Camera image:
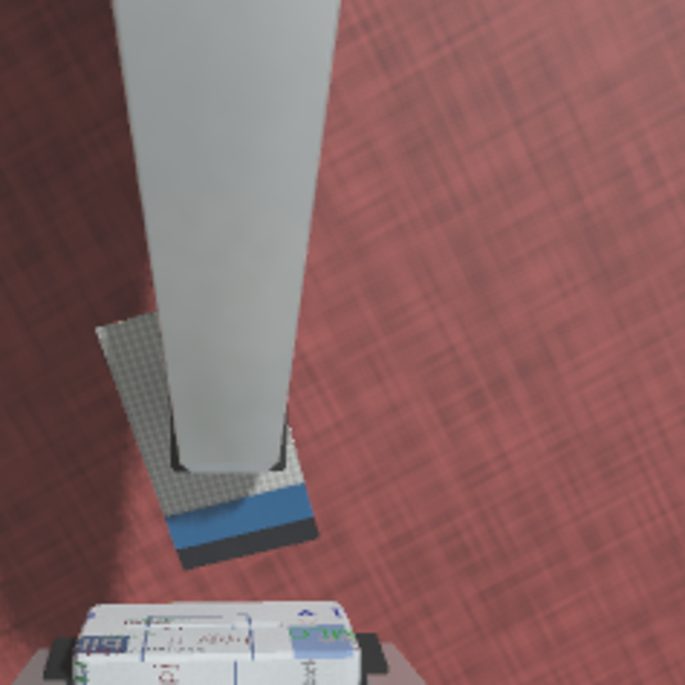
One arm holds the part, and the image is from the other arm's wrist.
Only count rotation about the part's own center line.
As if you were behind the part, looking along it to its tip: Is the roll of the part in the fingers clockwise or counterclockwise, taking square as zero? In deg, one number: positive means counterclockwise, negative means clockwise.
-7

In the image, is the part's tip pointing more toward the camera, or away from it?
away
